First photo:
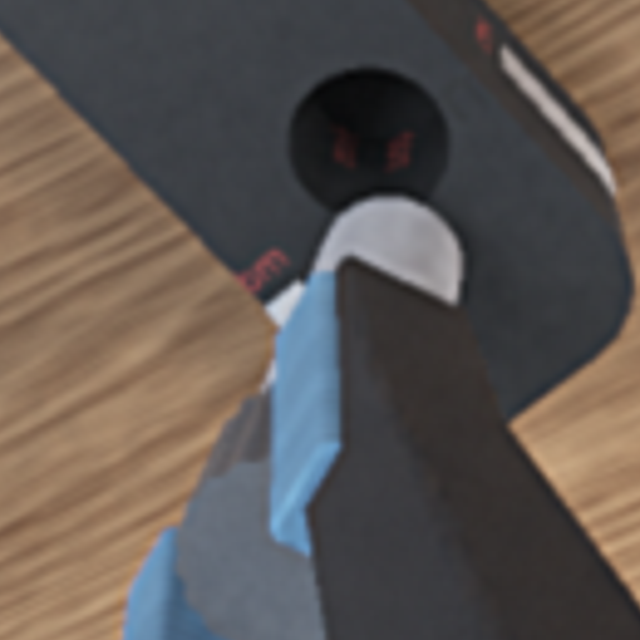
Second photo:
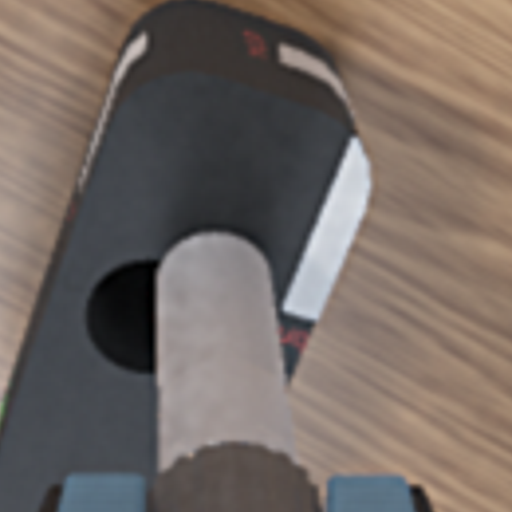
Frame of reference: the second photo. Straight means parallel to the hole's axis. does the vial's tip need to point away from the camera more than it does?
yes

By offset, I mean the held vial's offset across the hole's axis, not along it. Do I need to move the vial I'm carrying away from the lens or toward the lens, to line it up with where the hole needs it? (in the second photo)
I need to move it away from the lens.

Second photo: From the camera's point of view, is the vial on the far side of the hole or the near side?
The near side

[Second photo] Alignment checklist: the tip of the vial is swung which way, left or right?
left

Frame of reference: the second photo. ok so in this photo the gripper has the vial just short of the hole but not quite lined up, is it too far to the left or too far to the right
too far to the right

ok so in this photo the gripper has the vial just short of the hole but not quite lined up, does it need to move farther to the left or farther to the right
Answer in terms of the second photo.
farther to the left
